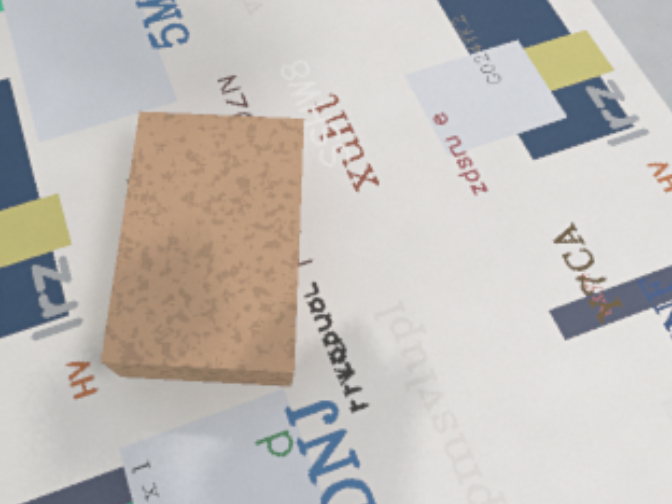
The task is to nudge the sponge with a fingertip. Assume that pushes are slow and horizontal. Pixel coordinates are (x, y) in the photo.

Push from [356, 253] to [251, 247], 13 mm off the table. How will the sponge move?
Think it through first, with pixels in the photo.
In the photo, it goes mostly left.
The center of mass is at [213, 246].
The push's line passes through the center of mass.
Pushing left, through the center of mass, slides it with almost no turn.
Answer: It slides along with almost no turn.
